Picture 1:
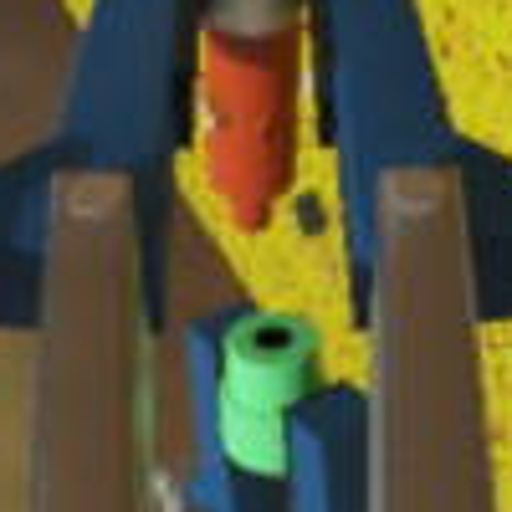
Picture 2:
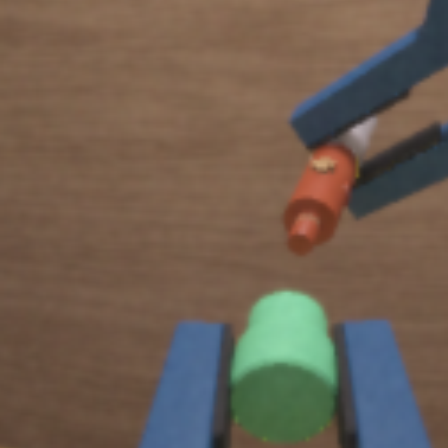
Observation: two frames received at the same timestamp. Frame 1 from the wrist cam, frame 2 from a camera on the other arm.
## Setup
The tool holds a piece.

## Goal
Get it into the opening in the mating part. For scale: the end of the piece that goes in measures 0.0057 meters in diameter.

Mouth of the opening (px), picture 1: [273, 337]
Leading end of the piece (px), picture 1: [251, 220]
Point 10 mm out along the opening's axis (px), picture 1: [270, 290]
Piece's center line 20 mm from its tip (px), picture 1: [252, 120]
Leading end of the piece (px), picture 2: [299, 244]
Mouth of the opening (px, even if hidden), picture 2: [287, 324]
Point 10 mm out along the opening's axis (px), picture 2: [289, 297]
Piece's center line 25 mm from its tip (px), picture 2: [323, 191]
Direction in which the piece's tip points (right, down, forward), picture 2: [-0.24, 0.33, -0.91]
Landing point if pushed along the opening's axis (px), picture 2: [296, 307]
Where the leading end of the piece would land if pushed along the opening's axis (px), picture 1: [259, 352]

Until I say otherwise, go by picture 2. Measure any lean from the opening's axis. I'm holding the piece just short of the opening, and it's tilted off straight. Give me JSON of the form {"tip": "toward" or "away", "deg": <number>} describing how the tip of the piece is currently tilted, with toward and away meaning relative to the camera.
{"tip": "away", "deg": 5}

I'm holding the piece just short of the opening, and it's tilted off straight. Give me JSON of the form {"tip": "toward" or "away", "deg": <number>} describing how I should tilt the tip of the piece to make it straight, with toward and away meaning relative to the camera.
{"tip": "toward", "deg": 5}

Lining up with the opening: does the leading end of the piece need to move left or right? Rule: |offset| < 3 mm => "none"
none

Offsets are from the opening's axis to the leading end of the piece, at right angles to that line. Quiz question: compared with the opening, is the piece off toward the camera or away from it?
Toward it

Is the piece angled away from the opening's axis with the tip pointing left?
Yes

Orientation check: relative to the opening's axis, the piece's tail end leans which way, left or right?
Right
